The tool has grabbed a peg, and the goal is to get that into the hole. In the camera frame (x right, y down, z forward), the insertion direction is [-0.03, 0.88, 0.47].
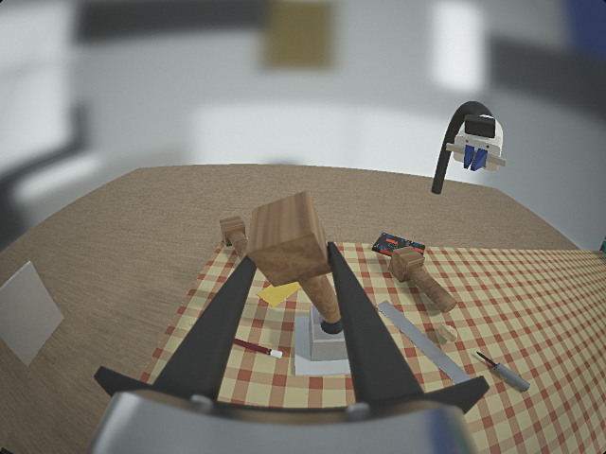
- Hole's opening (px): (331, 321)
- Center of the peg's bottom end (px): (331, 310)
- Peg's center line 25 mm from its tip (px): (325, 299)
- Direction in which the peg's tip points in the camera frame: [0.34, 0.68, 0.65]
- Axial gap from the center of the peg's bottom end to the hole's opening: 12.8 mm
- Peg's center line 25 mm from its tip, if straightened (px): (334, 292)
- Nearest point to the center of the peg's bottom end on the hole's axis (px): (333, 313)
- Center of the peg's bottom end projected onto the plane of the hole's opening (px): (330, 318)
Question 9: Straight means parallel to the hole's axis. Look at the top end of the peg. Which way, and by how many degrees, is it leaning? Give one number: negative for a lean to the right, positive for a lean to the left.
+17.5°
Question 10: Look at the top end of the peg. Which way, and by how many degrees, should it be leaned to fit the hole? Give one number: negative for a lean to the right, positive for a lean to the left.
-17.5°
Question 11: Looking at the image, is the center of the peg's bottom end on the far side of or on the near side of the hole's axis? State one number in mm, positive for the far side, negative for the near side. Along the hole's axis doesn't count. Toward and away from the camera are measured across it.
3.4
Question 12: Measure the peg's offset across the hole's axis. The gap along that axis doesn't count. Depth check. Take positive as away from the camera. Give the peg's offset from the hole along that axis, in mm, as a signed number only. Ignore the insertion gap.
+3.4
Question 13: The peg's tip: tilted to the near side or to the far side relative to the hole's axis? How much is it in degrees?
19.9° to the far side
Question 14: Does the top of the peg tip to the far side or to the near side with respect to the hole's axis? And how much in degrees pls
19.9° to the near side
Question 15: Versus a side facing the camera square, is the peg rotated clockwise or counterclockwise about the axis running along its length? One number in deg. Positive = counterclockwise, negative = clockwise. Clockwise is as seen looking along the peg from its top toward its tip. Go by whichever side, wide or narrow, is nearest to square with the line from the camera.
-19.3
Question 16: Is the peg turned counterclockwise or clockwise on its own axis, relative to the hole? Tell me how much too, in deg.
0.2° clockwise
